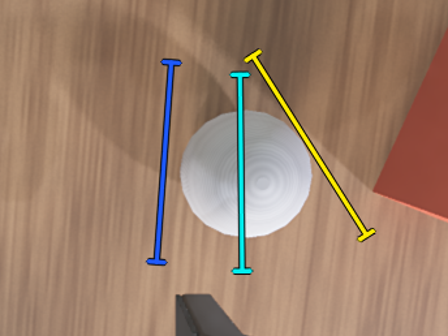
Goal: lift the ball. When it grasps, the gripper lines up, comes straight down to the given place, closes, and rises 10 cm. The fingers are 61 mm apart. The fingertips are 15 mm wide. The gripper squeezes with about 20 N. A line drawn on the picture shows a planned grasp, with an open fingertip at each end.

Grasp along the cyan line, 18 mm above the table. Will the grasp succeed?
Yes.
